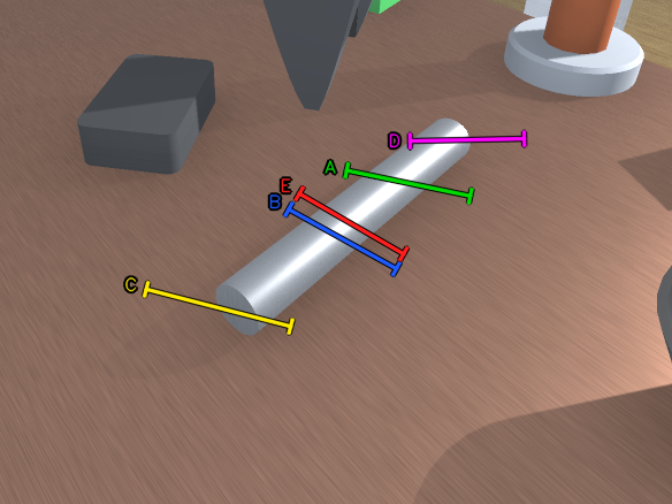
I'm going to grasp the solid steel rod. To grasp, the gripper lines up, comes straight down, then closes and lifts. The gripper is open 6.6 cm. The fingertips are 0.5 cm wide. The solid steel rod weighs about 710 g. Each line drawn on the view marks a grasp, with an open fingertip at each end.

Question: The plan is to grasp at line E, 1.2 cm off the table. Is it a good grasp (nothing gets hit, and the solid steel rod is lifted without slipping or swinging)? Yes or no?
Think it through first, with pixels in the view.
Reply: Open fingertips: (299, 193) and (403, 253)
Way in: clear.
The fingers overlap it by 1.4 cm from their tips.
Width at the pads: 2.5 cm
Once gripped, the pads press on it head-on.
Weight: about 710 g
Center of mass: (359, 211), 0.9 cm horizontally from the middle of where it's gripped
The pads can hold that.
Answer: Yes
